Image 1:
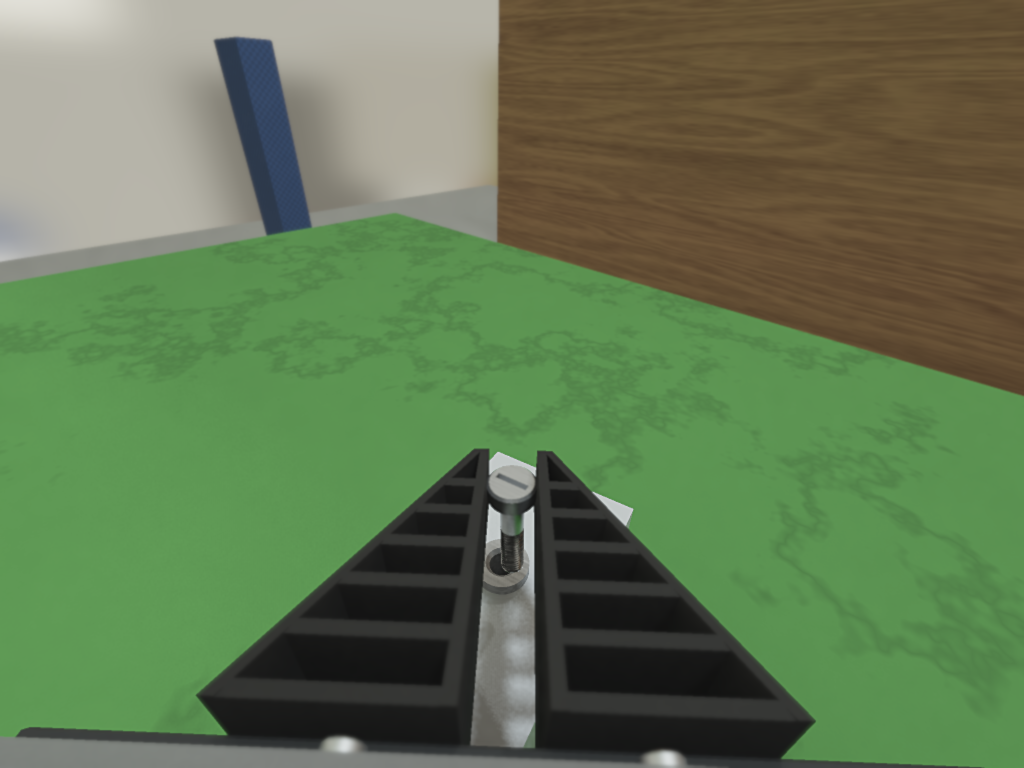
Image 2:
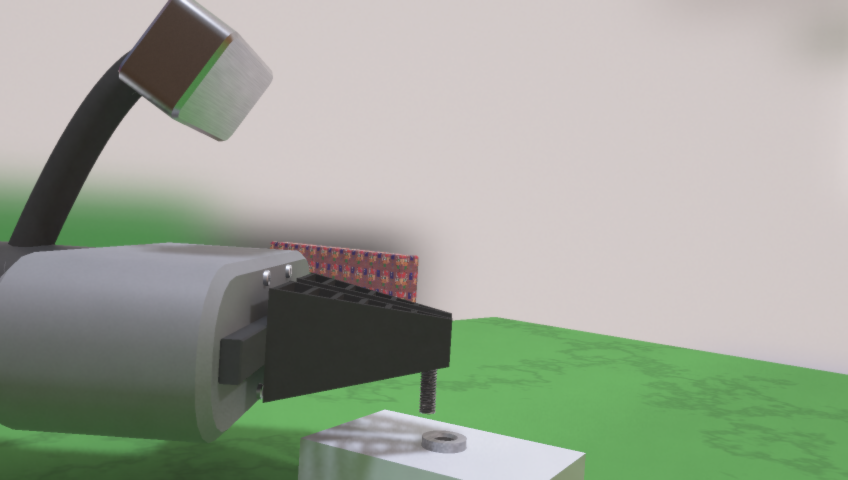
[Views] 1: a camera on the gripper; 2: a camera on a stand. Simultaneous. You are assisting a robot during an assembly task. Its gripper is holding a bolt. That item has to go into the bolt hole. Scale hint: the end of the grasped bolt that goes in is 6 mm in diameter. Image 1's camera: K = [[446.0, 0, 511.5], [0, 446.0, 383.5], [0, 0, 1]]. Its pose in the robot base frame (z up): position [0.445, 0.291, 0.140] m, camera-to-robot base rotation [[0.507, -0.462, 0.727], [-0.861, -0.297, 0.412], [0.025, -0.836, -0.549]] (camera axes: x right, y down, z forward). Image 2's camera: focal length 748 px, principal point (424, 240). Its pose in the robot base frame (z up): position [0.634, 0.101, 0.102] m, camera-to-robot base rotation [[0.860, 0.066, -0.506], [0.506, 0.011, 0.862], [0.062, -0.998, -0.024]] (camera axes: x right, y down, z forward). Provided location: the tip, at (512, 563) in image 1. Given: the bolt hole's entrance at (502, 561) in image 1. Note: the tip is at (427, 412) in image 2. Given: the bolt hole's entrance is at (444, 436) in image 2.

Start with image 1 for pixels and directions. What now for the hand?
Shift the bolt 2.8 mm left and 6.6 mm away from the camera. Then push it straight in.

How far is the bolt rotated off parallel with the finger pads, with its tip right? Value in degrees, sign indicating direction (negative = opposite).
+1.6

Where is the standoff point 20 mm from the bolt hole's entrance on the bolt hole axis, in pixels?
(503, 514)

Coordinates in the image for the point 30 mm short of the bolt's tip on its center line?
(511, 483)

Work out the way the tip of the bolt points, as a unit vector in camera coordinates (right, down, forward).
[0.00, 0.82, 0.57]

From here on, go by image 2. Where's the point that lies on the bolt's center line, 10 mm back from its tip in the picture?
(428, 383)

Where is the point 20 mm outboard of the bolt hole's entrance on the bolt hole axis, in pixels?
(448, 379)

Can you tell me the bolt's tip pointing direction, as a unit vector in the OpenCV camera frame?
[-0.04, 1.00, 0.00]

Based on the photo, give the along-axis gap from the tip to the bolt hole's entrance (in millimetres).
8.8 mm

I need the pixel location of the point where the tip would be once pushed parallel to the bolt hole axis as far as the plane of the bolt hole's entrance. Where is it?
(425, 437)

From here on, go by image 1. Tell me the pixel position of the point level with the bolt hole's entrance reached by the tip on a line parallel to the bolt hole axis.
(511, 583)

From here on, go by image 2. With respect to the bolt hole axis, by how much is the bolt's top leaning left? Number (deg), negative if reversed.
+1.3
